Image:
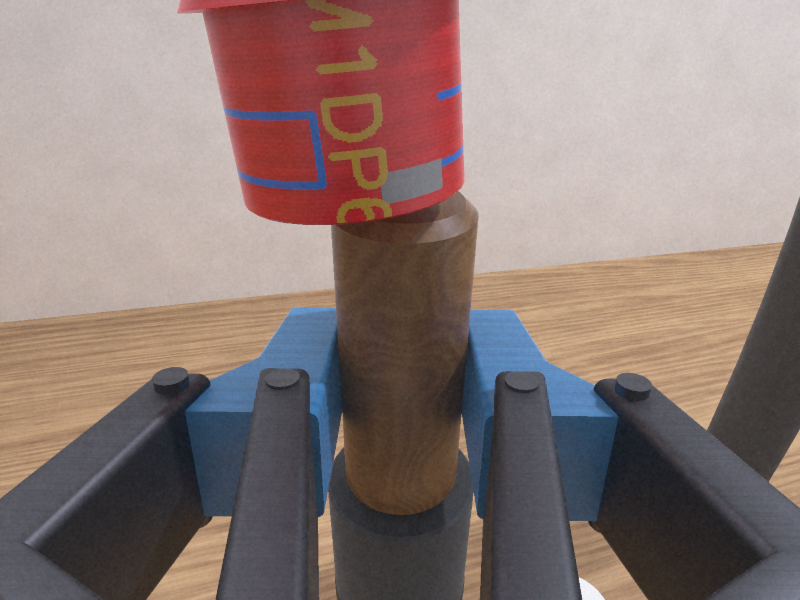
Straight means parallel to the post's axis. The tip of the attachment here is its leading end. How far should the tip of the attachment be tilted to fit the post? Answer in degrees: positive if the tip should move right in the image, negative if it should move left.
-5°
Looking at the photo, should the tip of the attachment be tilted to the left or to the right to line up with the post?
To the left.
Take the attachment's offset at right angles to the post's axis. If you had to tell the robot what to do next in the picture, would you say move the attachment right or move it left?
I'd say move it right.
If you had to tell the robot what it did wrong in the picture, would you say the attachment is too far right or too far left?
I'd say it's too far left.
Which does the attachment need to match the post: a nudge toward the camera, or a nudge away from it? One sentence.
It needs a nudge away from the camera.
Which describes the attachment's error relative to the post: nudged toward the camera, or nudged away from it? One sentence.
It's nudged toward the camera.
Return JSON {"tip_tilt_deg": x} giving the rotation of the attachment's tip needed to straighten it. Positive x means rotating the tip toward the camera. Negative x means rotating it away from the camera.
{"tip_tilt_deg": -4}
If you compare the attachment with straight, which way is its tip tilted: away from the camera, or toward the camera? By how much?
Toward the camera, 4 degrees
